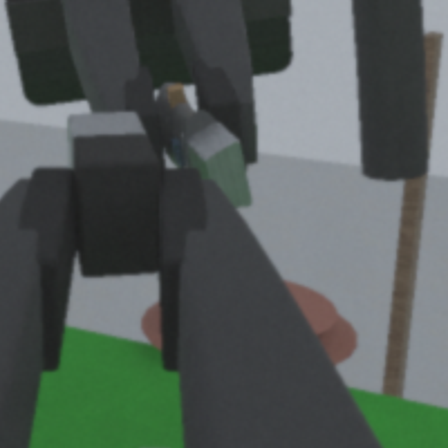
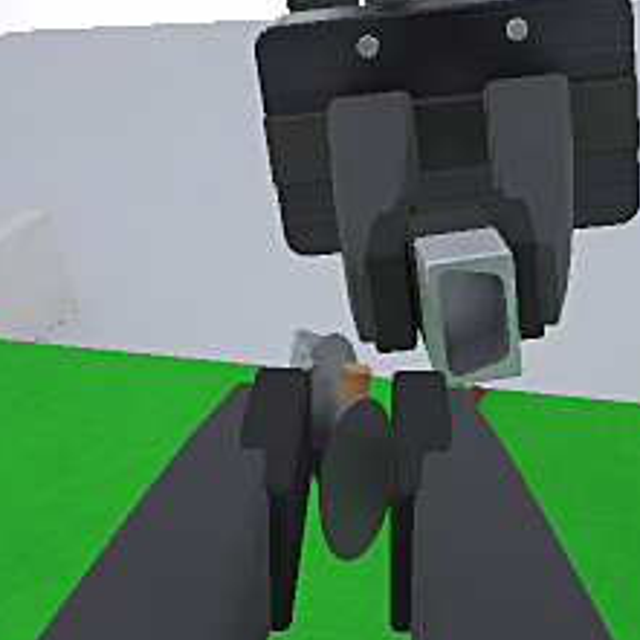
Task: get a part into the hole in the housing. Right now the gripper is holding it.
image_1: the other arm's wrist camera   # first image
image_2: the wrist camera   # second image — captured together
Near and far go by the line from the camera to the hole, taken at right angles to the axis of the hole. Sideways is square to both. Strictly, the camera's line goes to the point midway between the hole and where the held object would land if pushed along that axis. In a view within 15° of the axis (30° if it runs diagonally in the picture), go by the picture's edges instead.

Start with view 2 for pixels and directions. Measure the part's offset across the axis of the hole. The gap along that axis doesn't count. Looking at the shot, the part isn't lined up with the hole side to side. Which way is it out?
Left
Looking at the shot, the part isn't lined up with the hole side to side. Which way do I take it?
Right
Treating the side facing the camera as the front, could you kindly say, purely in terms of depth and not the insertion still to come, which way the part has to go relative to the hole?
Toward the front
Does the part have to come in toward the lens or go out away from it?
in
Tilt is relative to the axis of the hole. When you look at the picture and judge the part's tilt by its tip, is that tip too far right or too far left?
The tip is too far left.
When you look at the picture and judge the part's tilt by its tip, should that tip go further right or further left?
The tip should go further right.
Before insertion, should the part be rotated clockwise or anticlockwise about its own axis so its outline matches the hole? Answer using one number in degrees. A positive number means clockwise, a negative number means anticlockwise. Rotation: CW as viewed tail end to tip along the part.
-14.4
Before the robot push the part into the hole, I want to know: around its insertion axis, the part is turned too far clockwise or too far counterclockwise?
Too far clockwise
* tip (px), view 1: [228, 179]
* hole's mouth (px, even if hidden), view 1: [102, 163]
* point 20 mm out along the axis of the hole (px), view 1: [91, 126]
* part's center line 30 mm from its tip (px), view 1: [177, 128]
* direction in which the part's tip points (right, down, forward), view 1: [0.27, 0.32, -0.91]
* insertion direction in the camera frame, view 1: [0.16, 0.33, -0.93]
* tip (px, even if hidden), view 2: [314, 376]
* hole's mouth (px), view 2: [475, 321]
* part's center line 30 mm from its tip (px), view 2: [356, 479]
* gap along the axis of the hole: 0.05 cm
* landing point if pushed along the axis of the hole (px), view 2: [313, 374]
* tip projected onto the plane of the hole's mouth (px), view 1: [229, 180]
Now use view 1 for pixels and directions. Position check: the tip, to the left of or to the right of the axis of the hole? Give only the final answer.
right
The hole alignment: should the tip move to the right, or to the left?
left
